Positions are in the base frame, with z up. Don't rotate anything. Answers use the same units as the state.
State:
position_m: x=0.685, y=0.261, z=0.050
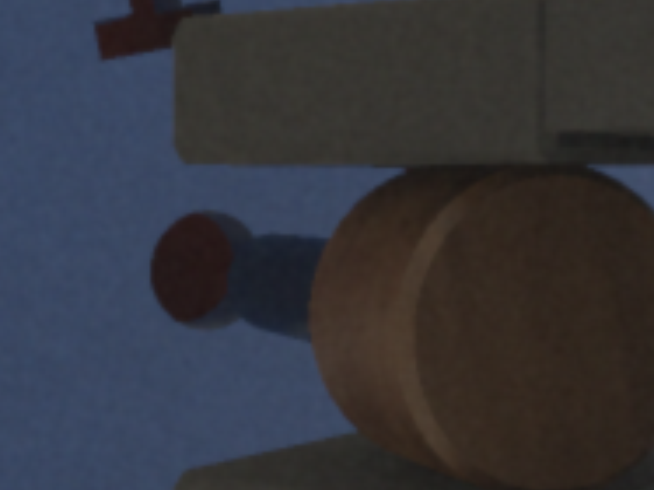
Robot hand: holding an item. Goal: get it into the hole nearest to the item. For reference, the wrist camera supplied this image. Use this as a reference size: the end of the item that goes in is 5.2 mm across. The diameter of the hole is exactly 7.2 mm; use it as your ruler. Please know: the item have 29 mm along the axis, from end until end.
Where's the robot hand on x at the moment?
0.685 m
